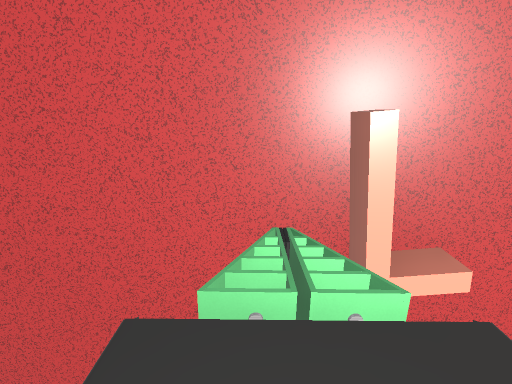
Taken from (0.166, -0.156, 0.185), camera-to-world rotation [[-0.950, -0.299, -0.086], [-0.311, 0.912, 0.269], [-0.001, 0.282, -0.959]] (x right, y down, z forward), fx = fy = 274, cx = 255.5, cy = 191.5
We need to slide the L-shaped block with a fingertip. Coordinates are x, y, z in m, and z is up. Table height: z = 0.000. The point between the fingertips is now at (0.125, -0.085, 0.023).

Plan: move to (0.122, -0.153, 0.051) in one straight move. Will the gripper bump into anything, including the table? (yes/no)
no

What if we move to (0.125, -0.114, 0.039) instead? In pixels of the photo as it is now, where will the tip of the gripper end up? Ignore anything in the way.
(301, 208)

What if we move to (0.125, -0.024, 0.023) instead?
(253, 314)

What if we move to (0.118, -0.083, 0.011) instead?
(288, 236)

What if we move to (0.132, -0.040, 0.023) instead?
(249, 293)

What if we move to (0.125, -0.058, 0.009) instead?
(267, 263)
